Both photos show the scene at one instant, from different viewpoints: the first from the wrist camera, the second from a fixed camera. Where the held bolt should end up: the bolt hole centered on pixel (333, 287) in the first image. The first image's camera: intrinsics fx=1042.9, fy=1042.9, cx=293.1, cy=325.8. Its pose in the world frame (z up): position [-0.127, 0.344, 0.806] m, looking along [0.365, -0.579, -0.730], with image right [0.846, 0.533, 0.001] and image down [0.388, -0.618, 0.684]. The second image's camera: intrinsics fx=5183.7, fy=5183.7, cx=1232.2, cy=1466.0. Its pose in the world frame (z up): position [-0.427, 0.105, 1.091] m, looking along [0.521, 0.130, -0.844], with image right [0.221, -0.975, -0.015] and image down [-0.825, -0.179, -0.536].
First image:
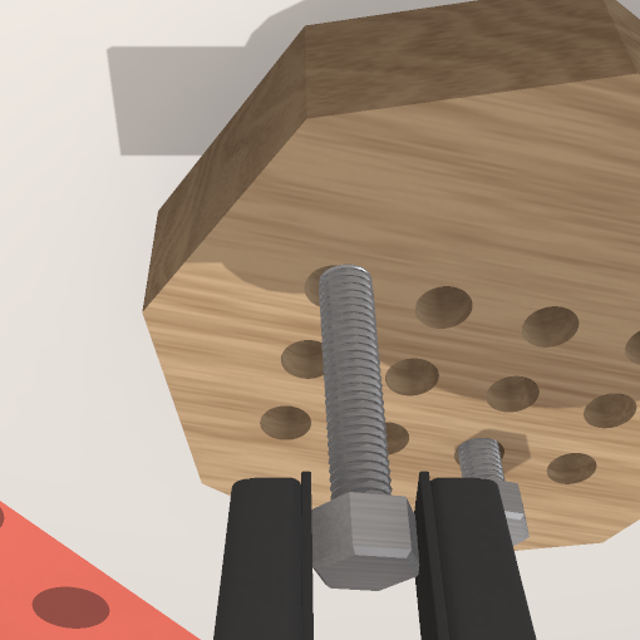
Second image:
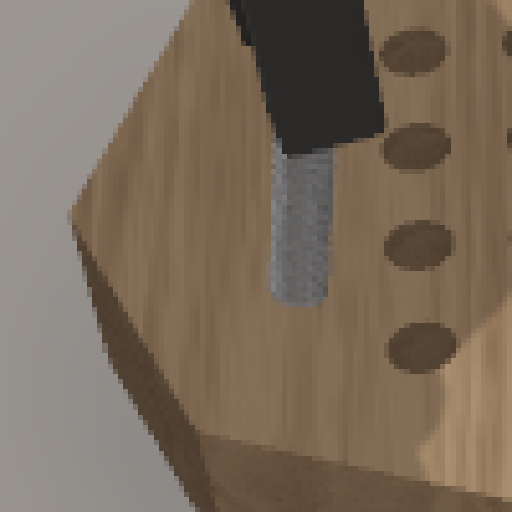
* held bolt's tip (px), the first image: (345, 279)
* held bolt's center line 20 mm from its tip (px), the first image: (357, 440)
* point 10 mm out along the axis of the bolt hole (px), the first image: (335, 343)
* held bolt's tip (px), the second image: (298, 289)
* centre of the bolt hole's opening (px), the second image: (421, 347)
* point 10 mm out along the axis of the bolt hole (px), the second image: (407, 275)
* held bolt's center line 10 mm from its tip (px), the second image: (301, 209)
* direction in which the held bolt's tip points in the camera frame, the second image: [-0.17, 0.61, 0.77]
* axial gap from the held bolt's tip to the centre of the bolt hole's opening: 11 mm
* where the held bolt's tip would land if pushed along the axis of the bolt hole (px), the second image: (316, 369)
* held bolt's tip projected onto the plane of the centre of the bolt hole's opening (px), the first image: (341, 218)
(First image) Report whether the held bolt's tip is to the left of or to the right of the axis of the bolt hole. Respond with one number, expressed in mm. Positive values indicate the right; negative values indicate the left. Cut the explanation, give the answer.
1
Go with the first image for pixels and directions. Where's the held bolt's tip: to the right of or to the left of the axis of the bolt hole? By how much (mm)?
1 mm right
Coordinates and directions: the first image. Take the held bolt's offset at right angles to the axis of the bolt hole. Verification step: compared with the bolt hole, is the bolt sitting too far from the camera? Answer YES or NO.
NO
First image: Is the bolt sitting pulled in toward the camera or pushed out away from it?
Pulled in toward the camera, 11 mm.
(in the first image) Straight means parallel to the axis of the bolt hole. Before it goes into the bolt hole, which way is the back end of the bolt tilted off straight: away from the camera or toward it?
The back end is tilted 12° away from the camera.
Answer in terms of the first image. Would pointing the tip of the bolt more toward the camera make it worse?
Yes
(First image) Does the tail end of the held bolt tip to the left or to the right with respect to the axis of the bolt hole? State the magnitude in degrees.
1 degree right
